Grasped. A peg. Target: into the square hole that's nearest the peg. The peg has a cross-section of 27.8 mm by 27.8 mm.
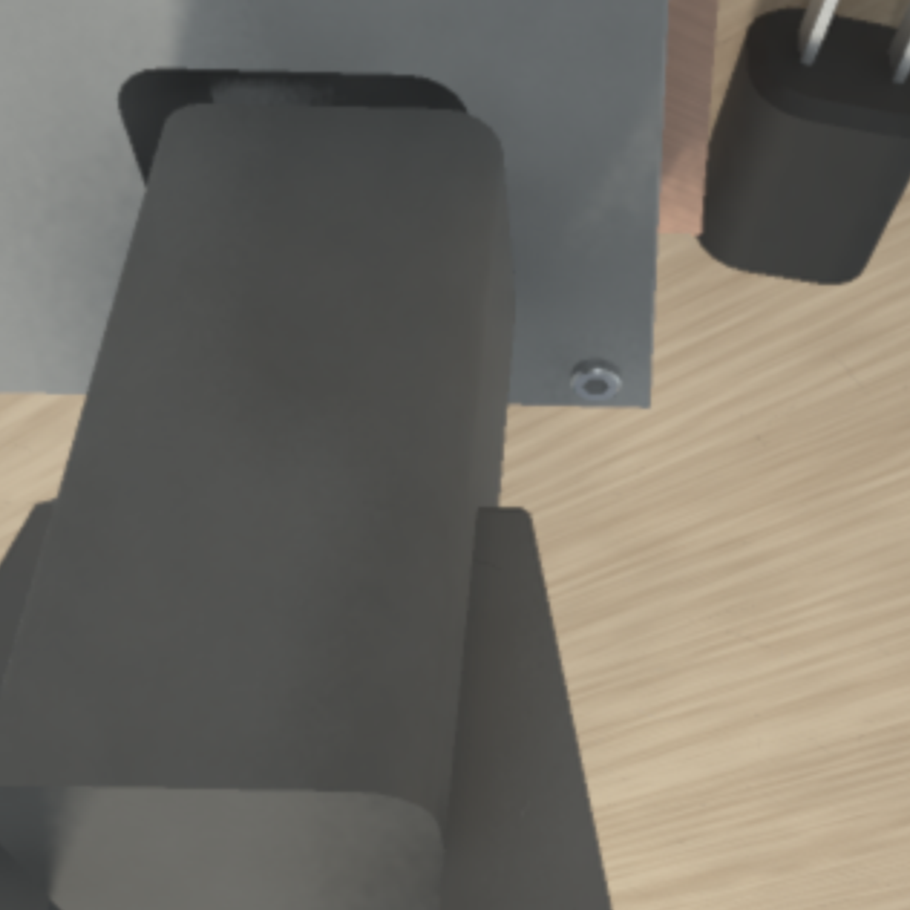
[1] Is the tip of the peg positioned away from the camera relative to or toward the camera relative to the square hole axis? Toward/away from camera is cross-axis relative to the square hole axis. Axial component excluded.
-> Away
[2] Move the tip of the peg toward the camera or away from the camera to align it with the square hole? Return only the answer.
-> Toward
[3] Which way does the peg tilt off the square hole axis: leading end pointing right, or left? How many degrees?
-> 0°
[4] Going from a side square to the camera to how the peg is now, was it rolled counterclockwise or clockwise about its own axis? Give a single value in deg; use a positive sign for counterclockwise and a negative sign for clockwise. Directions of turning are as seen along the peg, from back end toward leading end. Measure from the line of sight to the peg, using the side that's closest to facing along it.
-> 15
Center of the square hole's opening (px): (314, 202)
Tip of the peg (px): (350, 230)
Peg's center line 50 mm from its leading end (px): (258, 759)
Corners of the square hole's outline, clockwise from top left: (103, 66), (466, 76), (488, 316), (187, 308)
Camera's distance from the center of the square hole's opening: 13.3 cm
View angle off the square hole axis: 46°
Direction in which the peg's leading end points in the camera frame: [0.01, -0.83, 0.56]
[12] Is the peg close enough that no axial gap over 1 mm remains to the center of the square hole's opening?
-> Yes
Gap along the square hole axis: 0.2 mm
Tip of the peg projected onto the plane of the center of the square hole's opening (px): (351, 229)
